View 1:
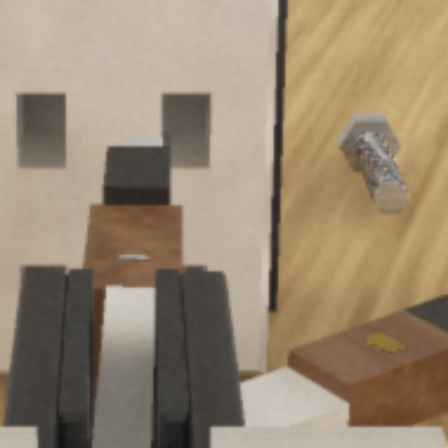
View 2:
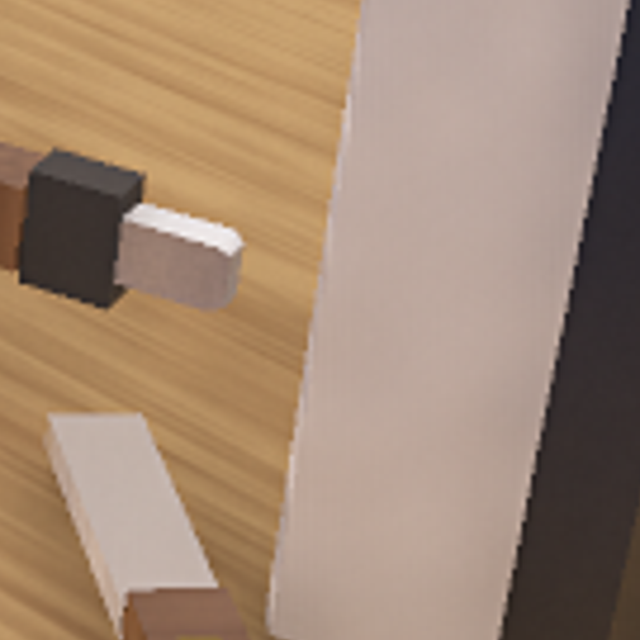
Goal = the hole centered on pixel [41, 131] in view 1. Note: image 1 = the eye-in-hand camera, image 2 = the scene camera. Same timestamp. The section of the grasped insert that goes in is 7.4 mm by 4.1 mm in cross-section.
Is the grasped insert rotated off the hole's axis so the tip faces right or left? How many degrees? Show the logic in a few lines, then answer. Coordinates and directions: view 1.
Tip at x=141, y=167
50 mm back along its center line: x=126, y=421
If it were straight, that would be at x=147, y=422
The difference has a component of 21.0 px left
At about 13.76 px/mm, that's 21.0 / 13.76 = 1.5 mm
Its back end leans asin(1.5 / 50) = 2° that way, so its tip points right
Answer: Right, 2°

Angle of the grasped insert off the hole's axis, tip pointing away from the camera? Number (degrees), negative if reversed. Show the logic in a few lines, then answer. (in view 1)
If it were straight, the grasped insert would be seen about 22° from end-on
It's seen about 22° from end-on
Its back end leans 22 - 22 = 0°
Answer: 0

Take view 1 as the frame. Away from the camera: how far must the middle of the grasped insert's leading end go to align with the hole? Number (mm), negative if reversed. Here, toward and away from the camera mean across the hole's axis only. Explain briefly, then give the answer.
View 1: tip at x=141, y=167, hole at x=41, y=131
View 2: tip at x=234, y=275, hole at x=384, y=268
Let g be the gap along the axis, d the offset away from view 1's camera, and s the offset to the right in view 1
s ≈ 10.3 mm
In view 1 it looks 2.3 mm out along the axis: 0.36 g + 0.93 d - 0.07 s = 2.3
In view 2 it looks 13.2 mm out along the axis: 0.98 g - 0.11 d + 0.17 s = 13.2
Solving: g = 11.5 mm, d = -1.2 mm
Answer: 1.2
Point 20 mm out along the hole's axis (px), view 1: x=32, y=206
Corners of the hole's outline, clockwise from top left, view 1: x=15, y=93, x=65, y=93, x=66, y=168, x=17, y=168
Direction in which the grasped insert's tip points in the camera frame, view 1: [0.03, -0.37, 0.93]
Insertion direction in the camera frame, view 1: [0.00, -0.37, 0.93]
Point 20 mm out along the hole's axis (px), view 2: x=190, y=214
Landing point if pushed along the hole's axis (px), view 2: x=350, y=308
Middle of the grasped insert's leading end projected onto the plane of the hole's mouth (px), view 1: x=140, y=126

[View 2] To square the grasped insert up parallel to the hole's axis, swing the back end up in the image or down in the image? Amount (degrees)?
Down, 1°
